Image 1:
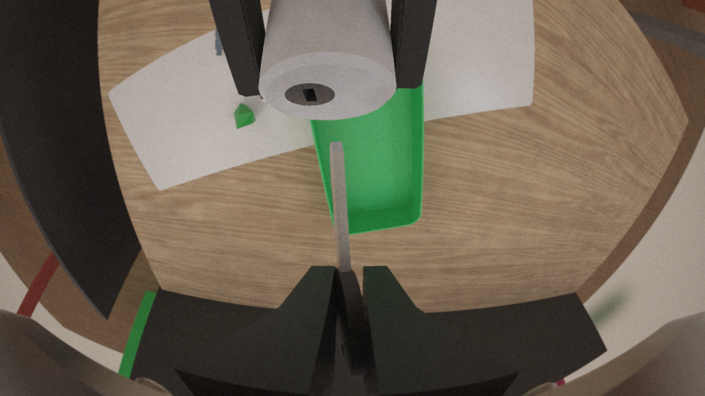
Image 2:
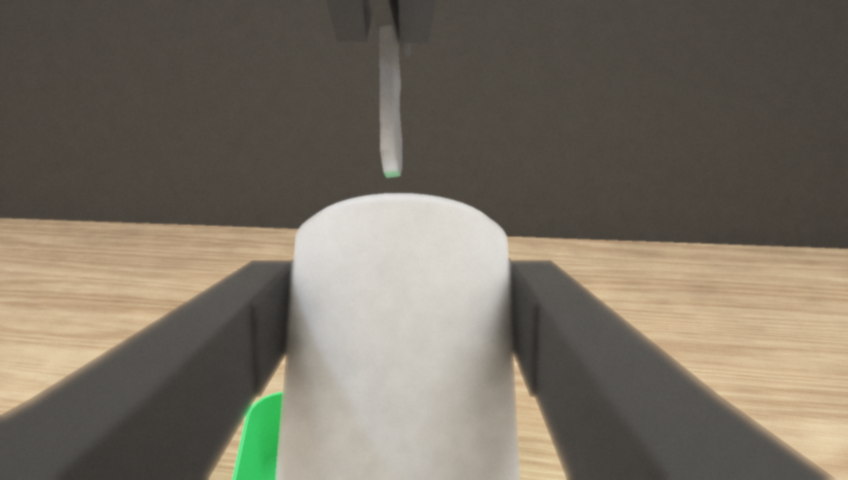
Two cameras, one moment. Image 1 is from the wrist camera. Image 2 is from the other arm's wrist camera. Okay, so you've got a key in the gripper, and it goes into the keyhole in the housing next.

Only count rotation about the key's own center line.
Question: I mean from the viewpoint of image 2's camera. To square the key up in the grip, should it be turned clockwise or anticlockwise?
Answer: Clockwise
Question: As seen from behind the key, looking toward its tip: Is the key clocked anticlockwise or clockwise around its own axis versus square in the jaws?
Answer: Clockwise
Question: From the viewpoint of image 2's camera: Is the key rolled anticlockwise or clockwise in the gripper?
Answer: Anticlockwise
